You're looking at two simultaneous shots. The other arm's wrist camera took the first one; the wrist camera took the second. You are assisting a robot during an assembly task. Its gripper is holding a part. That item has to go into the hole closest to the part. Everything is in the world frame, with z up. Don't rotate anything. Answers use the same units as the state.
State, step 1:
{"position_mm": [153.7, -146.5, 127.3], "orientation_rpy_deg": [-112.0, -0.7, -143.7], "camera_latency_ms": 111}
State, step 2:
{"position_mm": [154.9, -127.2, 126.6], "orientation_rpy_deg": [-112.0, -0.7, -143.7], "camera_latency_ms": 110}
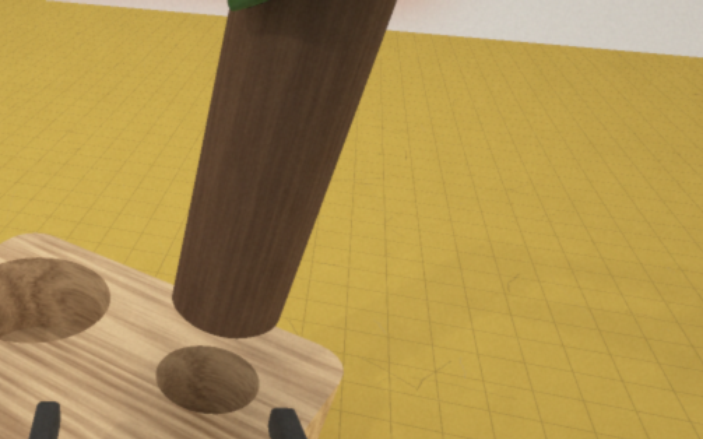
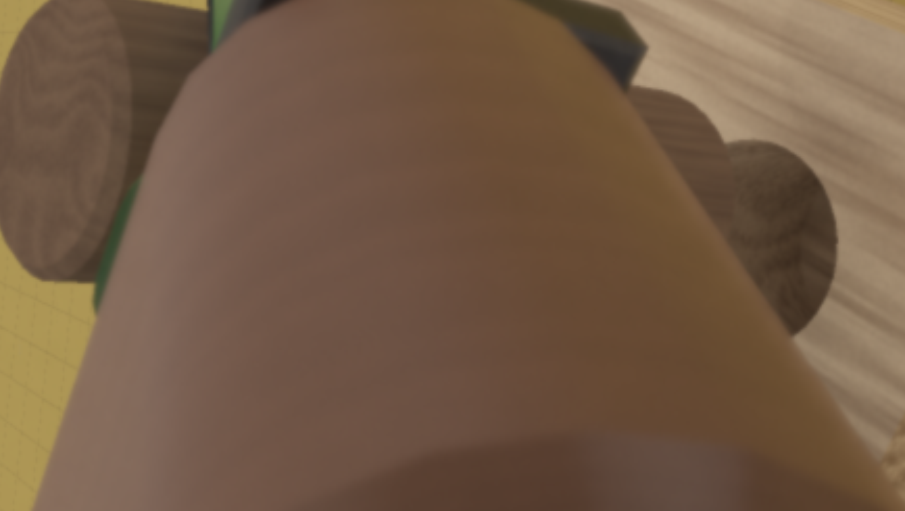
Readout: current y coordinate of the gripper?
-127.2 mm
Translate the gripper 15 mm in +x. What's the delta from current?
[15.0, 0.0, 0.0]
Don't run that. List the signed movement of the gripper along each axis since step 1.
[1.2, 19.3, -0.7]
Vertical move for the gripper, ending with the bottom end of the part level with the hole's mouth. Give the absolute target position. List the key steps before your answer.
Now at [154.9, -127.2, 126.6]
Move by [0.0, 0.0, -21.3]
x: 154.9 + 0.0 = 154.9
y: -127.2 + 0.0 = -127.2
z: 126.6 - 21.3 = 105.3
Answer: [154.9, -127.2, 105.3]
